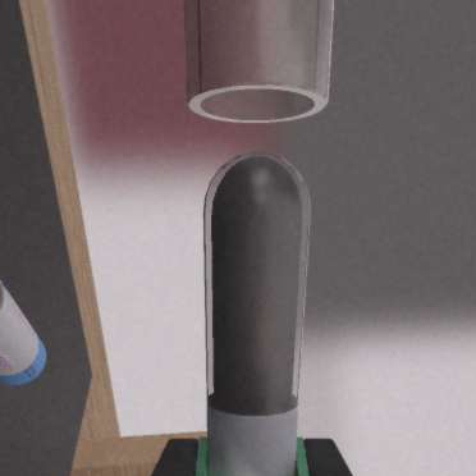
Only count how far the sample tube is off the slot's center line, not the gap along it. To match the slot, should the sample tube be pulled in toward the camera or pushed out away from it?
Pushed out
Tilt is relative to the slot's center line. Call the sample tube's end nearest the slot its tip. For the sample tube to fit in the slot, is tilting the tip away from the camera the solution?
Yes
